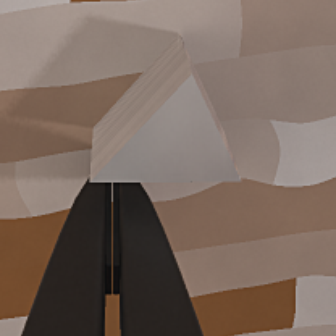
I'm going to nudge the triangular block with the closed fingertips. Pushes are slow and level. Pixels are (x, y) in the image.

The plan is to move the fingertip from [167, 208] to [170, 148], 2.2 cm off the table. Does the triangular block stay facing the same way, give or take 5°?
Yes.
